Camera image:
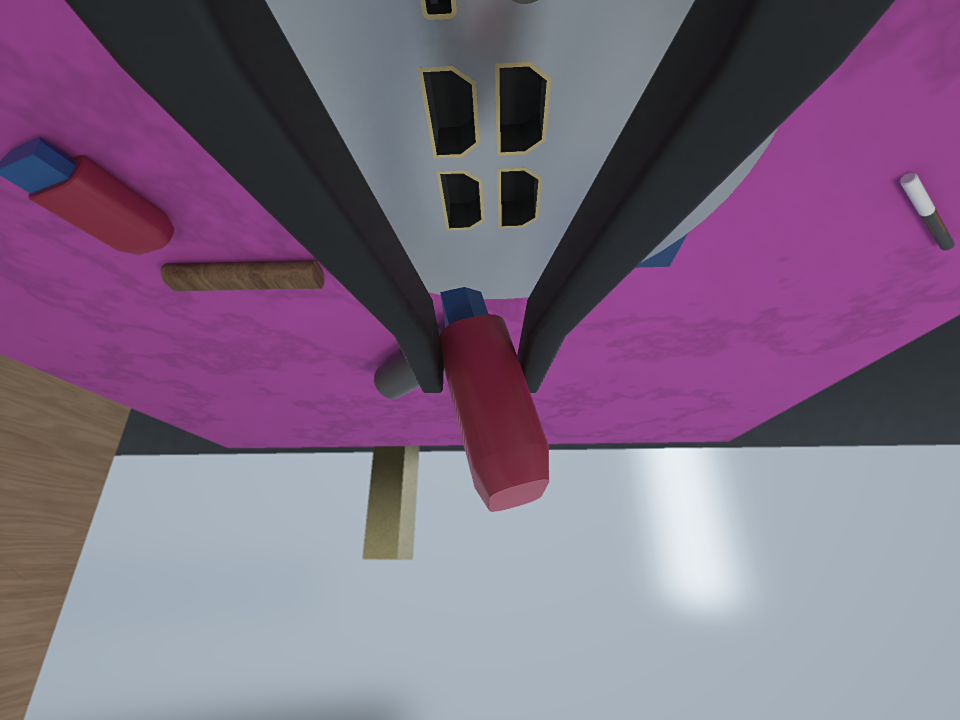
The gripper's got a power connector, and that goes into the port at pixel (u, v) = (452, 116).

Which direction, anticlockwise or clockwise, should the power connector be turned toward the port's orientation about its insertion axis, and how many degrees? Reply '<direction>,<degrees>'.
anticlockwise,3.1

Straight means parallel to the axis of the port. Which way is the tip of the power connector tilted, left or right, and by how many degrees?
Left, 14.5 degrees

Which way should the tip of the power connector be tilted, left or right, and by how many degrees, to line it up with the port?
Right, 14.5 degrees

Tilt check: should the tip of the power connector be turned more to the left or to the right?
right

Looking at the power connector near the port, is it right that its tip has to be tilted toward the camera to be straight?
Yes

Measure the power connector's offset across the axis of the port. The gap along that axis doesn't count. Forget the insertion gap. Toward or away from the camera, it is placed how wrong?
Too far away from the camera

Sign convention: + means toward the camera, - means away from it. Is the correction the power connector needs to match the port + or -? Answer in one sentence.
The correction is +.

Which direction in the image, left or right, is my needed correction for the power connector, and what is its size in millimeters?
Left, 4.0 mm

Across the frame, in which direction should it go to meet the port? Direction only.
left
